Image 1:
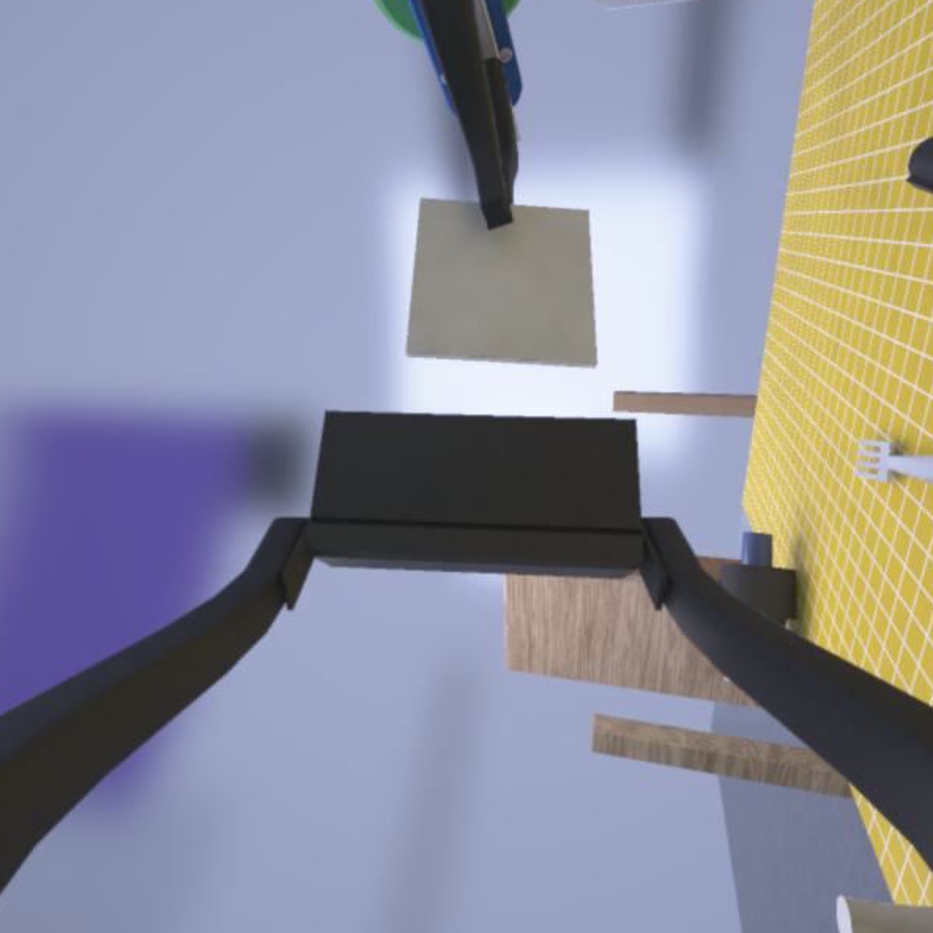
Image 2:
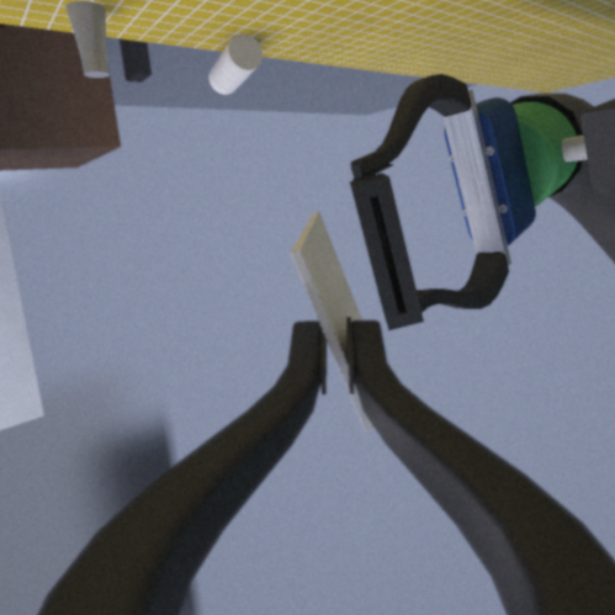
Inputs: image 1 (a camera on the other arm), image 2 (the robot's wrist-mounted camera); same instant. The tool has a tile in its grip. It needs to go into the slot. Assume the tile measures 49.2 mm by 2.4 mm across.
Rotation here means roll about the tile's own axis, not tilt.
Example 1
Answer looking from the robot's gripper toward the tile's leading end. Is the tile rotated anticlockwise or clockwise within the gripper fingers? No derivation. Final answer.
anticlockwise
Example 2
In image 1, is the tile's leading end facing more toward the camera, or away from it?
toward
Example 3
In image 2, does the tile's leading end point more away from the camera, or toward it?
away
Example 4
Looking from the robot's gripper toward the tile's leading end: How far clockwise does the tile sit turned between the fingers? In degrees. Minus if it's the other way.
-20
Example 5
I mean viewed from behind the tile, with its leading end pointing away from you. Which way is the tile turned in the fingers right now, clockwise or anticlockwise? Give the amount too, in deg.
anticlockwise, 20°
